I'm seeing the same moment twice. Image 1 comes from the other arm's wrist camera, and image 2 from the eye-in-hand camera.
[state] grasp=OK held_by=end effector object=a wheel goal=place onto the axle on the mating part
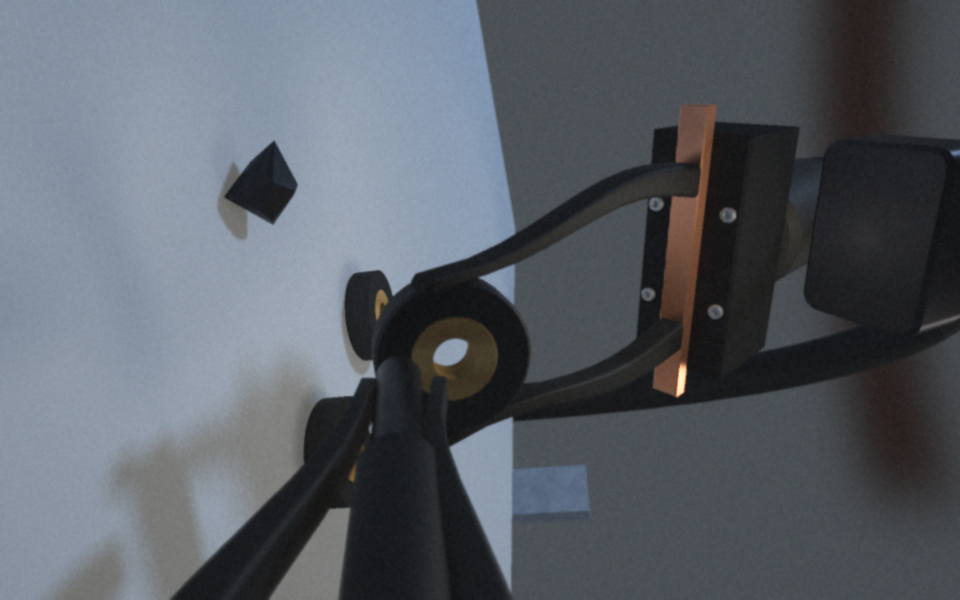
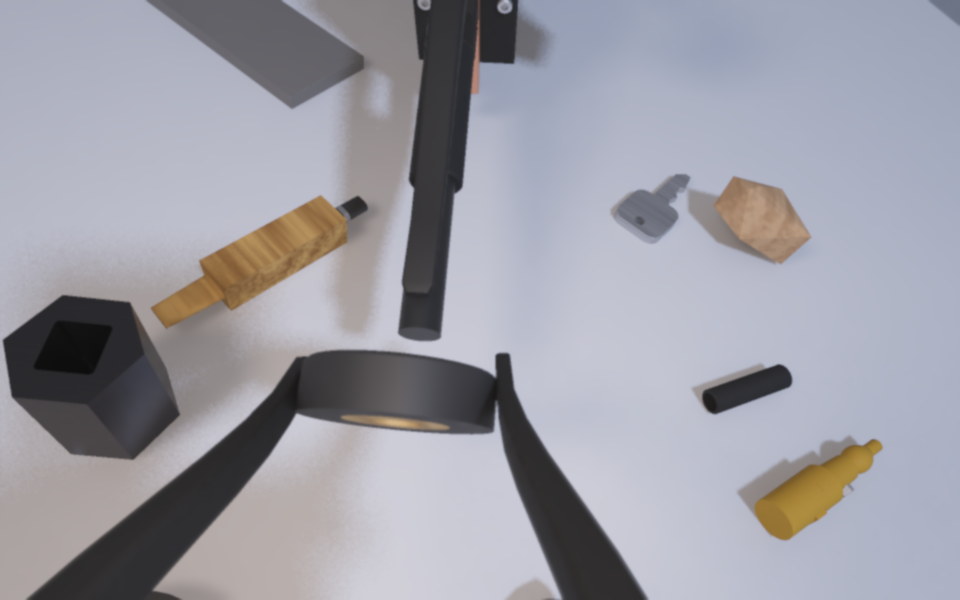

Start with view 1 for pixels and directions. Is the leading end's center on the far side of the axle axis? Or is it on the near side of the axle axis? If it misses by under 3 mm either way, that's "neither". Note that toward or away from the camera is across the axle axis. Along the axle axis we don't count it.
neither
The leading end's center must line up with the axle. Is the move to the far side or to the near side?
near side
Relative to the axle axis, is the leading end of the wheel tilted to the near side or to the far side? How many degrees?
1° to the near side
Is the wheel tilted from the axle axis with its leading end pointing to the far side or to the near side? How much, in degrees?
1° to the near side
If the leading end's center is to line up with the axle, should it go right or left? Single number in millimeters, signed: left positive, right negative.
12.6
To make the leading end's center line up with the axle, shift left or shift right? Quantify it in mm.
12.6 mm left
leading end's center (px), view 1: x=454, y=359
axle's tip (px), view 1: x=398, y=377
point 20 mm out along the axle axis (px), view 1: x=399, y=346
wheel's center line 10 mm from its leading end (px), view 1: x=447, y=346
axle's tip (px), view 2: x=419, y=334
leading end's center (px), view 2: x=402, y=369
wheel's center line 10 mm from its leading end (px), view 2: x=395, y=422
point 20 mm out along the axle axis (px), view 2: x=409, y=427
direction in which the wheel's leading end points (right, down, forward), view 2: [0.09, -0.96, 0.27]
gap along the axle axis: 11.5 mm
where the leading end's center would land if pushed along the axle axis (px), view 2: x=408, y=314
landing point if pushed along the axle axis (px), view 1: x=458, y=378
